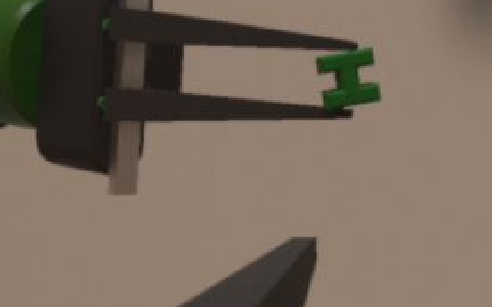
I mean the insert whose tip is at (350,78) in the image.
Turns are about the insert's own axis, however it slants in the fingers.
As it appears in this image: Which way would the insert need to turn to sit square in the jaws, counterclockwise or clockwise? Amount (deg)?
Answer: clockwise, 15 deg
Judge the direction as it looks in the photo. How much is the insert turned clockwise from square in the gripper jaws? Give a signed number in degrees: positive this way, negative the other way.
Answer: -15
